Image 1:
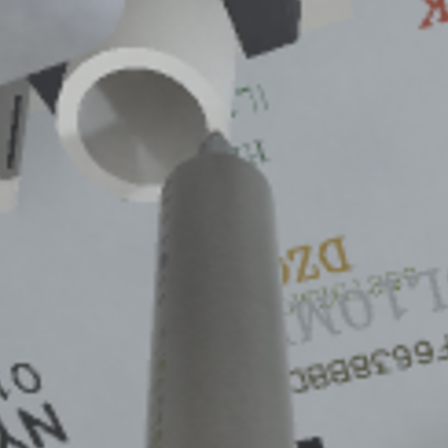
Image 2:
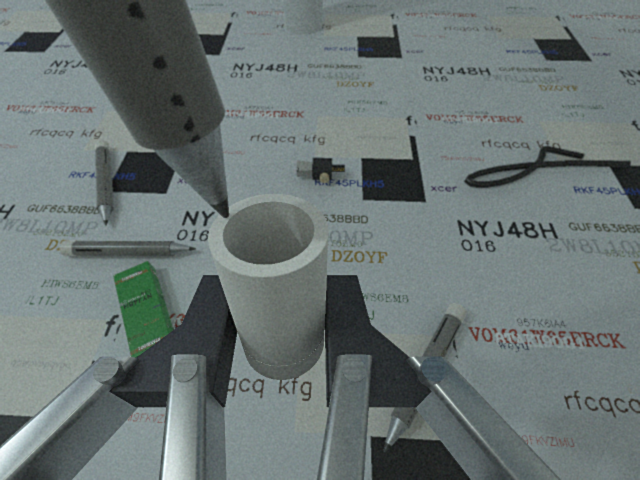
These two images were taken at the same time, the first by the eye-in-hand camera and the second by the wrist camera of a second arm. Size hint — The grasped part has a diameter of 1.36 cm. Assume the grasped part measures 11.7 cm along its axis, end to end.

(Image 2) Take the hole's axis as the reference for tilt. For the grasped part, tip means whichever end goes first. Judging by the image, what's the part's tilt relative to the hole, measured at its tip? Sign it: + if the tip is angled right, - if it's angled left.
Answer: 8°
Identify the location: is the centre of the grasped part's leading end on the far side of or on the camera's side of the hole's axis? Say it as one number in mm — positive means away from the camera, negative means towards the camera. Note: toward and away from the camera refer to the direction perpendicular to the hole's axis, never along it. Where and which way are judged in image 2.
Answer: 6.1
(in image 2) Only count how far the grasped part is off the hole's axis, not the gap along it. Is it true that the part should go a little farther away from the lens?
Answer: No
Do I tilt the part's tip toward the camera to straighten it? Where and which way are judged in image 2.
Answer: Yes.
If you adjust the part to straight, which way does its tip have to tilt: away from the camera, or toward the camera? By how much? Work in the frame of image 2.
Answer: Toward the camera, 4 degrees
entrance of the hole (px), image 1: (143, 129)
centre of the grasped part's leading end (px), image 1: (216, 134)
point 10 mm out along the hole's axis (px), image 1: (135, 173)
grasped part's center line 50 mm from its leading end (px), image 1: (219, 343)
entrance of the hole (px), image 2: (269, 230)
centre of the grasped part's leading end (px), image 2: (225, 215)
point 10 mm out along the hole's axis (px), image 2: (262, 186)
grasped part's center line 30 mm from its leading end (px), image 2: (145, 52)
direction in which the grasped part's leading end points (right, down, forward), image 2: [0.12, 0.62, 0.78]
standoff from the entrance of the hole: 0.3 mm
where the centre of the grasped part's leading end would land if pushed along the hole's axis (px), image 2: (226, 216)
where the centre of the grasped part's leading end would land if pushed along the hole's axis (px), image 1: (216, 133)
